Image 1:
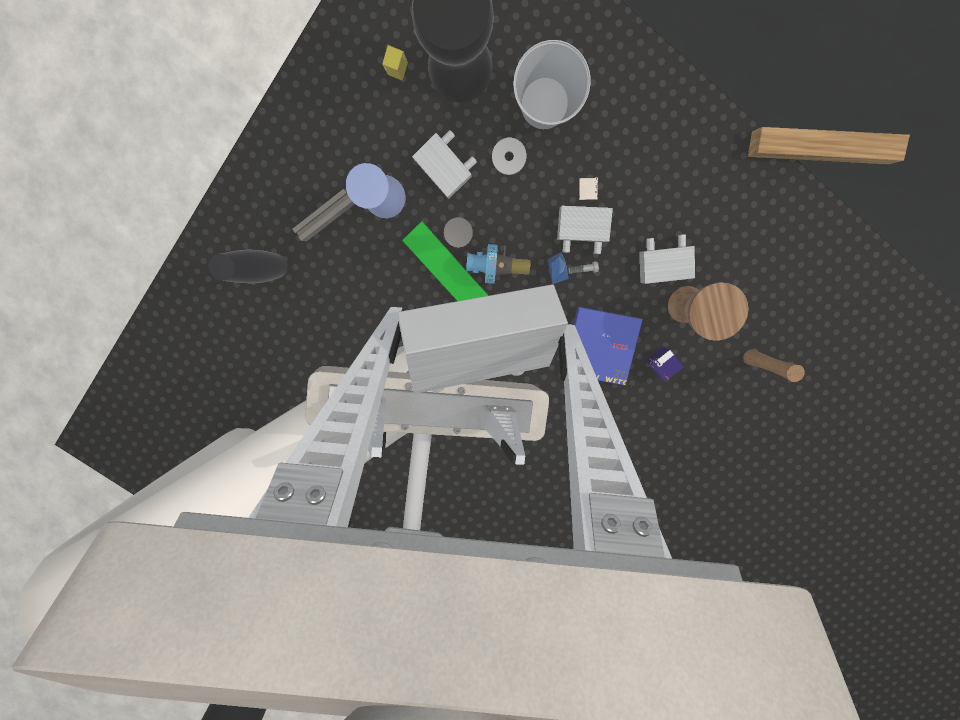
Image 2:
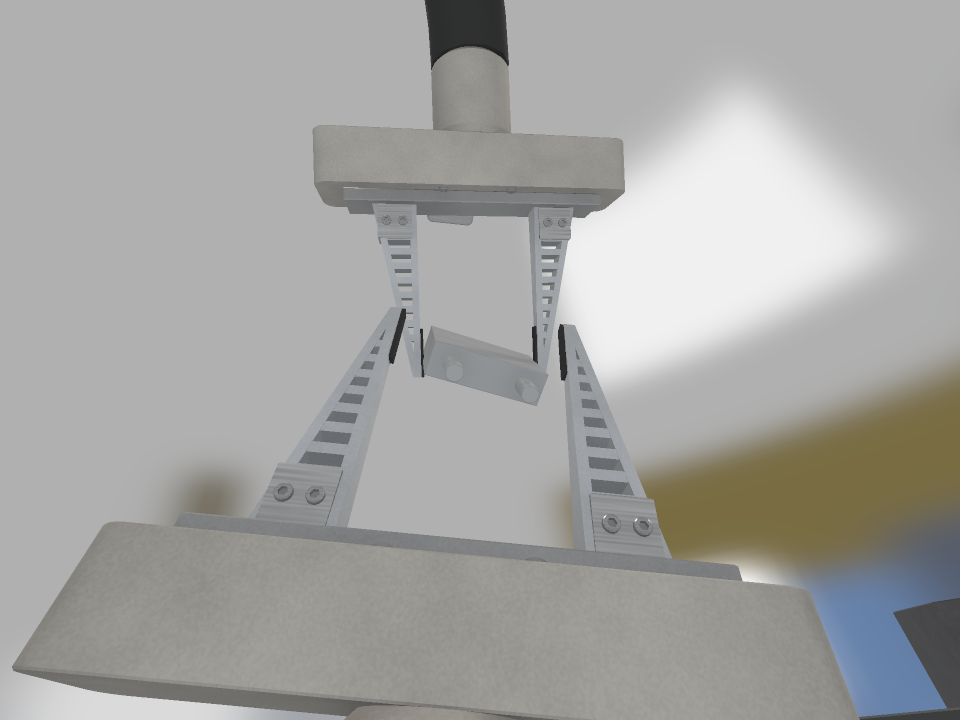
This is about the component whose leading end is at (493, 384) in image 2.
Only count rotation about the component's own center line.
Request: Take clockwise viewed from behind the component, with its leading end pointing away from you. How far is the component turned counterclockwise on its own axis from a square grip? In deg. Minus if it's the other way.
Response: 18.7
